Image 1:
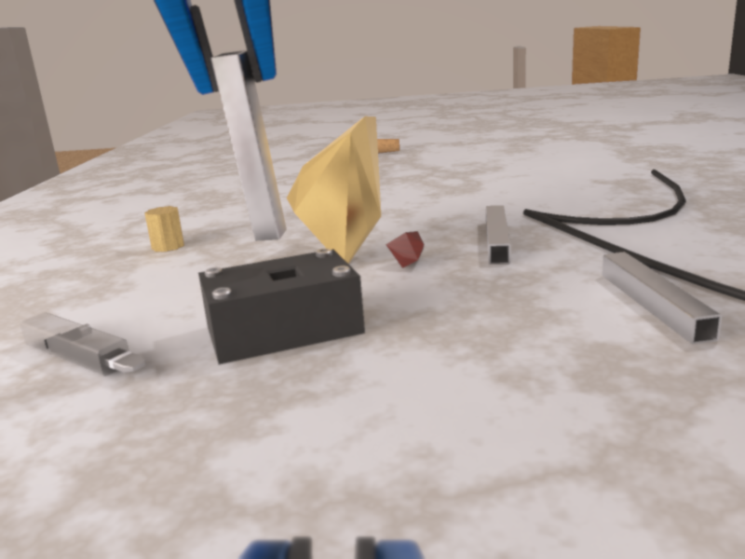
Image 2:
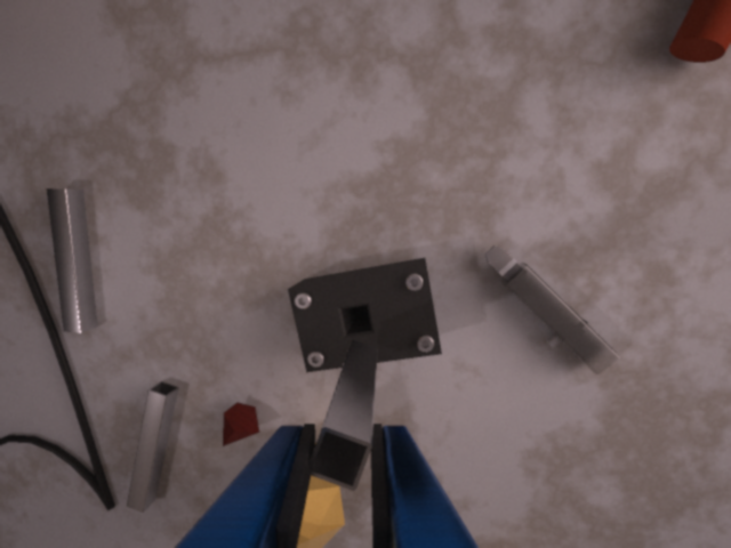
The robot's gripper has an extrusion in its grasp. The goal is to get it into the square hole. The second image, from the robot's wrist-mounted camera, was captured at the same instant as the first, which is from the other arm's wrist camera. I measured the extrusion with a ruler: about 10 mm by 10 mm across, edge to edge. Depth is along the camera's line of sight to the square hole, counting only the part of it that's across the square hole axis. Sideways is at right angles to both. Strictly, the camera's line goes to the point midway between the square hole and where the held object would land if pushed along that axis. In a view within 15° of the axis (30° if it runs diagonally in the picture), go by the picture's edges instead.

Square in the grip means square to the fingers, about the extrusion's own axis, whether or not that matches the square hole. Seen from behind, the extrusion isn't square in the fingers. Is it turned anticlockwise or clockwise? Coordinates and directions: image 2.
clockwise
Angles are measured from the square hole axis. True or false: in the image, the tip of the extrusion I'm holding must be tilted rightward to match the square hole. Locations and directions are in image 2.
True
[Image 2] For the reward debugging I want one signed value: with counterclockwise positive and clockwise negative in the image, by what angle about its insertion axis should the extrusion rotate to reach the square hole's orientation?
30°
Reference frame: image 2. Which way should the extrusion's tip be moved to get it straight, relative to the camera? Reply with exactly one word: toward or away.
toward
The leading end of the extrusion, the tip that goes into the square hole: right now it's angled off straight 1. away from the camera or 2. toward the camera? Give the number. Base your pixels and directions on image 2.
1
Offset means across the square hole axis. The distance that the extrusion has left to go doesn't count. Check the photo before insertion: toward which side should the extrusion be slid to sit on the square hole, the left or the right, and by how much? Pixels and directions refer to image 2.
The left, 7.2 mm
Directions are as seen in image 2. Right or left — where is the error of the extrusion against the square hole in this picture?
Right
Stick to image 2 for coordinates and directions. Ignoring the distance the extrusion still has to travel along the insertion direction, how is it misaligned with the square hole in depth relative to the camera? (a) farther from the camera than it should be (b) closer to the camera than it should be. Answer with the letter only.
a
